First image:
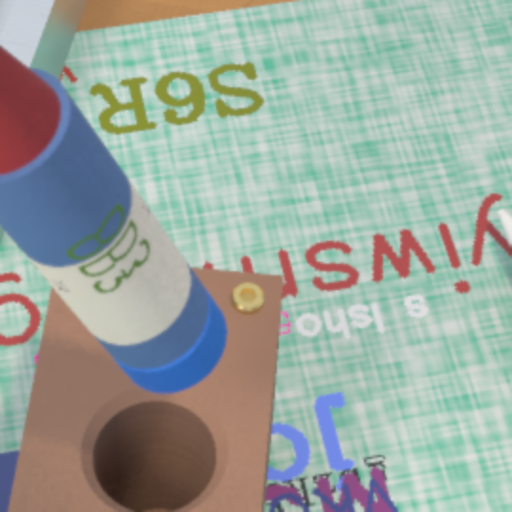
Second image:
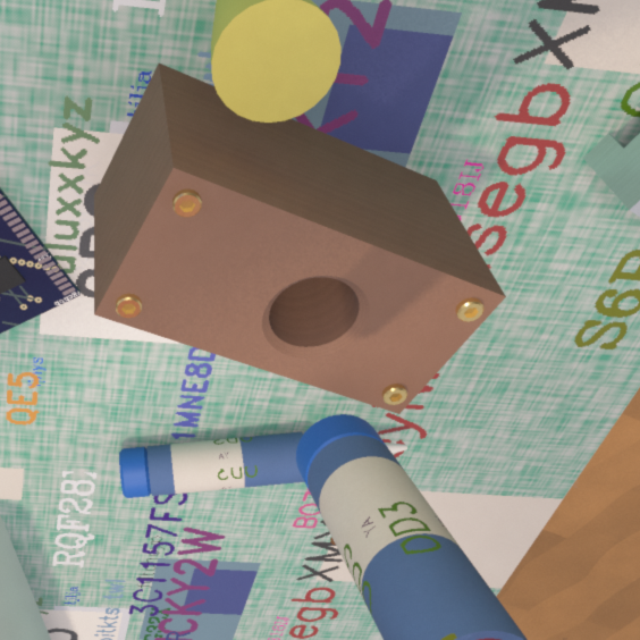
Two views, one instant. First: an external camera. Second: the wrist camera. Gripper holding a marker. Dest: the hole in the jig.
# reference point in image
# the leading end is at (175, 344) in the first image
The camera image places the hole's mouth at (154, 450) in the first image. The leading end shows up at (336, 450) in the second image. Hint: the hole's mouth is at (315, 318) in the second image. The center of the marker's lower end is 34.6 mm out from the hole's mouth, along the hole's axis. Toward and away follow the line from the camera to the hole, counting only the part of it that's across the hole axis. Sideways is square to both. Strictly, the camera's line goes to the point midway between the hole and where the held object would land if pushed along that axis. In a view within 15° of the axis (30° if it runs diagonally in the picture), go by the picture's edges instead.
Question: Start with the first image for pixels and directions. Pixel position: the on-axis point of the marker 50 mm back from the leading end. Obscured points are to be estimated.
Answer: (33, 160)
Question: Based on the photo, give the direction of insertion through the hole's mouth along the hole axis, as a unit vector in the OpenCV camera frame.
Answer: [-0.03, 0.64, 0.77]
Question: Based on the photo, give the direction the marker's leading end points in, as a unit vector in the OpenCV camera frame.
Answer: [0.29, 0.56, 0.78]
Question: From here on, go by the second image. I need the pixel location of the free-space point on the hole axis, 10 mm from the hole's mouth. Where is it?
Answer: (325, 349)
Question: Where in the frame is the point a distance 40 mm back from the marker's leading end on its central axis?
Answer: (420, 588)
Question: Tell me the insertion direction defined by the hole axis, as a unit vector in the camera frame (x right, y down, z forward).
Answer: [-0.03, -0.64, 0.77]
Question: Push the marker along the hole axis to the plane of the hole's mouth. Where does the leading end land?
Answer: (301, 329)
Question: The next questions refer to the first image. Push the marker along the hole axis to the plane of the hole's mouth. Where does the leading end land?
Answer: (177, 460)
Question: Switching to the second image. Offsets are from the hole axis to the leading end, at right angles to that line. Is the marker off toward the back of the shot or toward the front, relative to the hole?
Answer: Toward the back
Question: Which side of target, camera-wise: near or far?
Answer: Far.
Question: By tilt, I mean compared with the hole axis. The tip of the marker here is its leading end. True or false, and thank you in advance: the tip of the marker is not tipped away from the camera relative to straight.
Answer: False
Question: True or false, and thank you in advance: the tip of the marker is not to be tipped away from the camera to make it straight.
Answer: True
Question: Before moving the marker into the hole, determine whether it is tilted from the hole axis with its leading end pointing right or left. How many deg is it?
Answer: left, 9°
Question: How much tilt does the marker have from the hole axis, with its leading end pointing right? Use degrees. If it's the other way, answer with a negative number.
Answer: -9
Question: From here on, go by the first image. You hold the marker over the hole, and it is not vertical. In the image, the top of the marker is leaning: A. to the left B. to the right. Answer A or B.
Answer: A
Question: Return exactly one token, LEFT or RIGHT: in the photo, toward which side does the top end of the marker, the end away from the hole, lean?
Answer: LEFT
